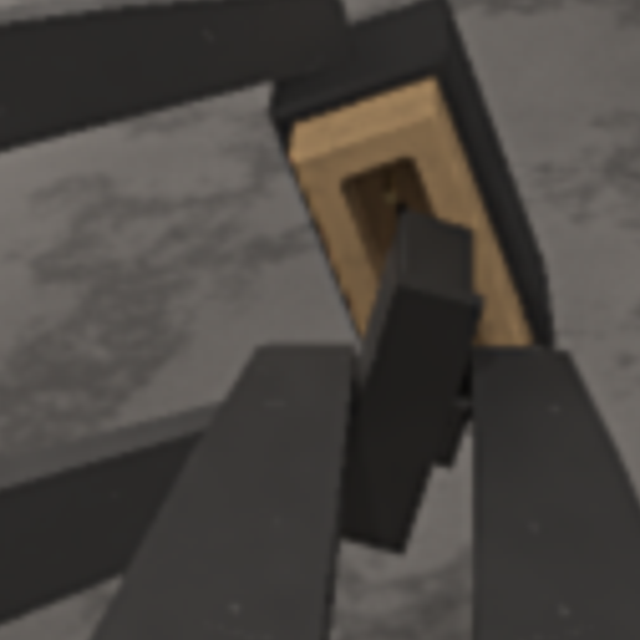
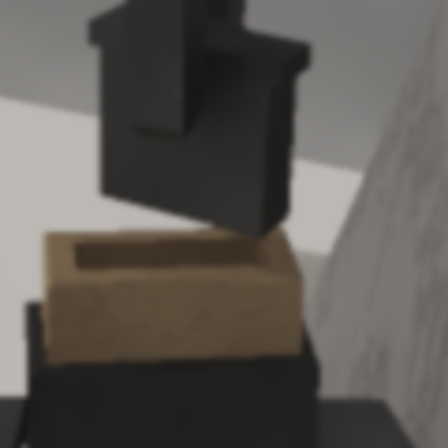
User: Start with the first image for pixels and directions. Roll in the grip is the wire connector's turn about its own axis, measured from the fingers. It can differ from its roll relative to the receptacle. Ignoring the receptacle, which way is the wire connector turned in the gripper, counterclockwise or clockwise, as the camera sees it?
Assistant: It's turned clockwise in the gripper.

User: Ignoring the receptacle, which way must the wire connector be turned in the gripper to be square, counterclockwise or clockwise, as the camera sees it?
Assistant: It must be turned counterclockwise in the gripper.

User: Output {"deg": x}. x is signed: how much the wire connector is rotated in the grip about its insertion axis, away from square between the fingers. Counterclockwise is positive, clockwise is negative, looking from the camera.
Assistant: {"deg": -15}

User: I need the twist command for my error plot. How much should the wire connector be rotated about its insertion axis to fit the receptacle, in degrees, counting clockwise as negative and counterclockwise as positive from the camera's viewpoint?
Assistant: 36°

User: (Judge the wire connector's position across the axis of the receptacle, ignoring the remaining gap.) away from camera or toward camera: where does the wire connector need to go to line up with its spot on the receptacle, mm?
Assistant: toward camera, 1.9 mm

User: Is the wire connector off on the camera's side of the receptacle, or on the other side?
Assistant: the other side

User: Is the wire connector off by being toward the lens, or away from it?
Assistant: Away from the lens, 1.9 mm.
